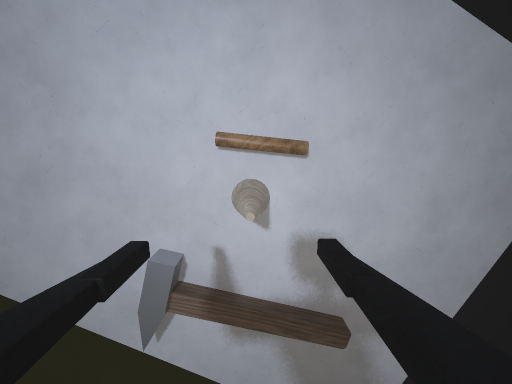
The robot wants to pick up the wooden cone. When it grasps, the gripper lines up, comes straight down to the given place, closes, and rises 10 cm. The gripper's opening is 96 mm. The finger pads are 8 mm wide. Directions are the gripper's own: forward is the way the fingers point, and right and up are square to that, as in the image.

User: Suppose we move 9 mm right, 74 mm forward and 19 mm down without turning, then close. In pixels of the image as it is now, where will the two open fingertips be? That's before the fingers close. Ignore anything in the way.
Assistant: [199, 232] and [300, 231]

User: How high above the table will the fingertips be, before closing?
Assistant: 57 mm

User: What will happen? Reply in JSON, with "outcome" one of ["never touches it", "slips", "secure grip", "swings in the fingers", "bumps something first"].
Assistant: {"outcome": "never touches it"}

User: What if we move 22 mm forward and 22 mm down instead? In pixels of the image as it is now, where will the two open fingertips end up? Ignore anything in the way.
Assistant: [168, 264] and [305, 262]

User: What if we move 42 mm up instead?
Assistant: [142, 175] and [320, 174]
